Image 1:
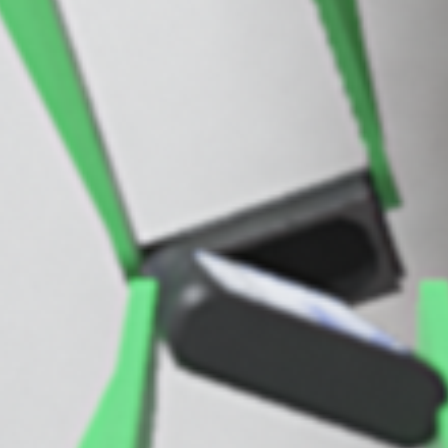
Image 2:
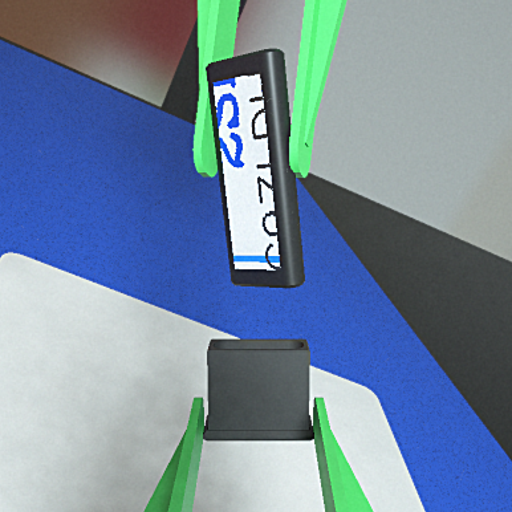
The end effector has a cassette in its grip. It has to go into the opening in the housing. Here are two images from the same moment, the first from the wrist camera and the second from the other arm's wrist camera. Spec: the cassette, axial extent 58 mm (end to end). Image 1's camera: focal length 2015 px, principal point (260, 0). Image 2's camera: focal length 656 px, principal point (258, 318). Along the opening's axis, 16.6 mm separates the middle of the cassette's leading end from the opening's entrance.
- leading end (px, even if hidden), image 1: (249, 307)
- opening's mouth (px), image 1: (271, 281)
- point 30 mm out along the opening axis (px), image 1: (269, 315)
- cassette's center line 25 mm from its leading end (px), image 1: (270, 329)
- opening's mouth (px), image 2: (258, 344)
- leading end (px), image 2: (267, 284)
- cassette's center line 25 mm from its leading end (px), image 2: (257, 191)
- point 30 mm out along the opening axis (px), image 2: (258, 235)
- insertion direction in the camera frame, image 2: [0.00, 0.97, 0.23]
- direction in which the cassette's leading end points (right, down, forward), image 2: [0.11, 0.97, 0.23]
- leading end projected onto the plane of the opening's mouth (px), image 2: (267, 344)
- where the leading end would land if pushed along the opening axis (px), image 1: (252, 289)
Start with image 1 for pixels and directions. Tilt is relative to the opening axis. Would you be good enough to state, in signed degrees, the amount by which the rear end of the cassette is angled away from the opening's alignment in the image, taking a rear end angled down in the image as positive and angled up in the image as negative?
-2°
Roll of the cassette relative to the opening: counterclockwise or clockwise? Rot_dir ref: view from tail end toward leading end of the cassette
clockwise
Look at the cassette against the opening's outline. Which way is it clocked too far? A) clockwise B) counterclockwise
A
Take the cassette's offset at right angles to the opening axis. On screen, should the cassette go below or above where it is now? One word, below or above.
above
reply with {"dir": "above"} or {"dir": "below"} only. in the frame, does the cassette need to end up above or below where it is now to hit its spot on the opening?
{"dir": "above"}
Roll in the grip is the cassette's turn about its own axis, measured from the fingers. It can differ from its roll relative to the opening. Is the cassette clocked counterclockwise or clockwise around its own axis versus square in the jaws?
clockwise
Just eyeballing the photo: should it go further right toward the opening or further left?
It should go further right.
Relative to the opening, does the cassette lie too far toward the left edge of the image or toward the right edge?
It lies too far toward the left edge.
